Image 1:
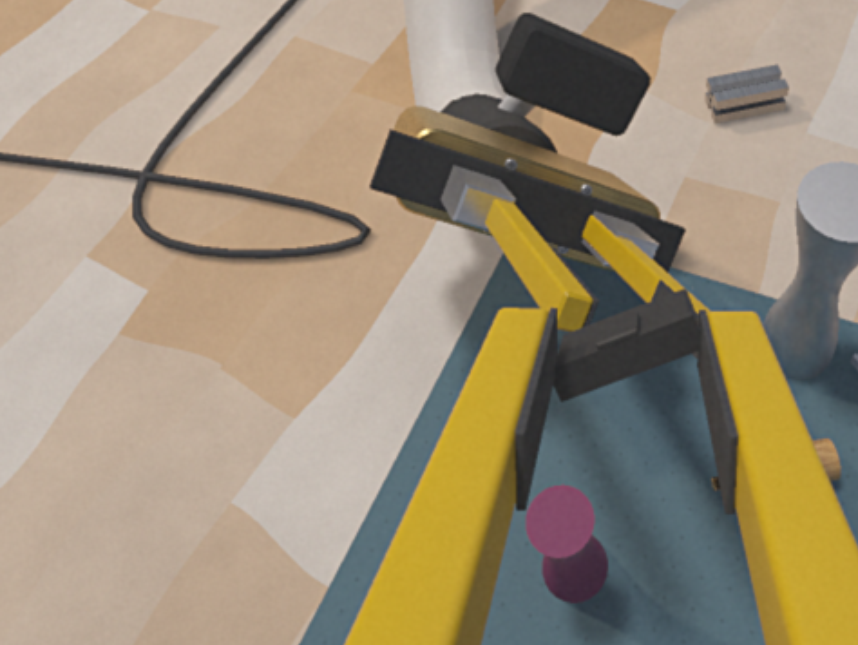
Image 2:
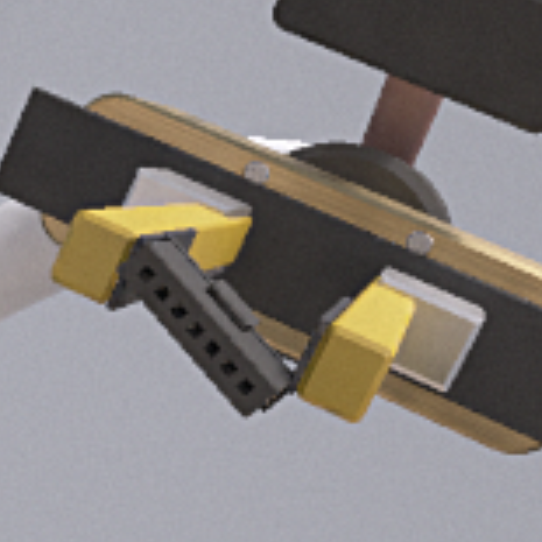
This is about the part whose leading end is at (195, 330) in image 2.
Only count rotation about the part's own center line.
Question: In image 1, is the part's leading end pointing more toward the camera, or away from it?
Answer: away
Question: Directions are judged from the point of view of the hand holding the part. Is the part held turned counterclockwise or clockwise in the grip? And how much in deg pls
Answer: 23° counterclockwise
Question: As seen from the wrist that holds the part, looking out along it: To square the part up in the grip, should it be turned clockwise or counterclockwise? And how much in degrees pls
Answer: 23° clockwise
